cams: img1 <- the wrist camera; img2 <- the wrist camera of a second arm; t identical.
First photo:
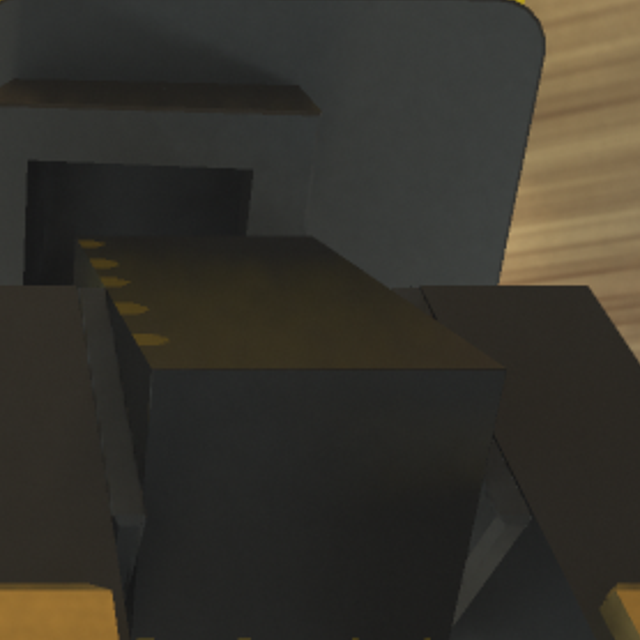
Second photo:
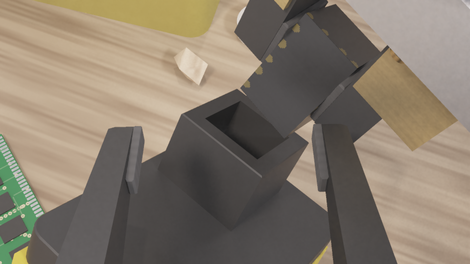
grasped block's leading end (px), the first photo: (183, 346)
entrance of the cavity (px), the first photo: (130, 272)
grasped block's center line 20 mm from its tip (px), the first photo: (247, 439)
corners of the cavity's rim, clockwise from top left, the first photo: (27, 160), (253, 169), (230, 380), (20, 363)
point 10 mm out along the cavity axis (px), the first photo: (124, 299)
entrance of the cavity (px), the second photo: (248, 128)
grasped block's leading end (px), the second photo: (277, 104)
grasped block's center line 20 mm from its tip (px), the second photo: (317, 63)
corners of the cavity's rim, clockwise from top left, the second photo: (204, 118), (240, 100), (289, 137), (257, 159)
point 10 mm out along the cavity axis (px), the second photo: (260, 105)
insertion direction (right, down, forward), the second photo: [-0.38, 0.75, 0.54]
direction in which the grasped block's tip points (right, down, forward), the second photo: [-0.55, 0.59, 0.59]
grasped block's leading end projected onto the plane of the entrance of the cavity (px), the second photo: (258, 140)
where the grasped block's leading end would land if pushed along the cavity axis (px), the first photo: (184, 297)
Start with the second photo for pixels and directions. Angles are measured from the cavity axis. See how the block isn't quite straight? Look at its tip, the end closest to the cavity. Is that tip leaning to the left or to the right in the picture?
Left
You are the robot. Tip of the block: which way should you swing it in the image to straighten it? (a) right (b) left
a
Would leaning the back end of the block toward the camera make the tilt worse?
Yes
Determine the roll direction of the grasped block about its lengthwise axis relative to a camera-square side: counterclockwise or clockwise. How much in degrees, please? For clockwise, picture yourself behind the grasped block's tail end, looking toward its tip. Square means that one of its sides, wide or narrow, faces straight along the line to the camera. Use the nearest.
9.0° clockwise
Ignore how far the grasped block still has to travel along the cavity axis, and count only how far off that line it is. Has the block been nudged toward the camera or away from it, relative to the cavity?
Toward it
